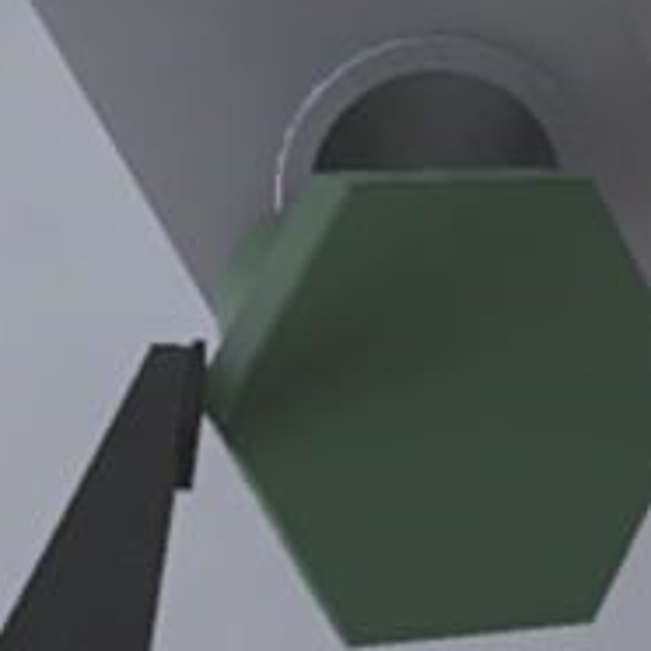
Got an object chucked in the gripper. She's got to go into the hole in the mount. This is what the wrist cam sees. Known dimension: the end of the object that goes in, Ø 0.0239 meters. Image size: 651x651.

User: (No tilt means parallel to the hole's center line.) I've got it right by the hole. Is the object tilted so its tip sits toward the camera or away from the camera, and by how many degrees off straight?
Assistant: Tip away from the camera, 8°
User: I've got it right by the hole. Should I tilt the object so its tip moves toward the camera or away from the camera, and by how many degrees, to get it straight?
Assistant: Tip toward the camera, 8°
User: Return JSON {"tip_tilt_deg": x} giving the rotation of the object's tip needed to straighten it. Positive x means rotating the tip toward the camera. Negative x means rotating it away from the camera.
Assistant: {"tip_tilt_deg": 8}
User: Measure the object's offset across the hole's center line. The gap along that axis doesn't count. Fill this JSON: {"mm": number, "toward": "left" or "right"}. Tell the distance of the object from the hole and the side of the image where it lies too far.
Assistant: {"mm": 15.4, "toward": "left"}
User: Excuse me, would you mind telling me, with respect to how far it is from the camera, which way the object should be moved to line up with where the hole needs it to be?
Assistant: Nearer the camera
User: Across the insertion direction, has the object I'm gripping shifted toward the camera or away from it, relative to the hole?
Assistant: It has shifted away from the camera.
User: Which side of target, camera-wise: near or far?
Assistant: Far.
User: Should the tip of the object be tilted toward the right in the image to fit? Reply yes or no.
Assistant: yes
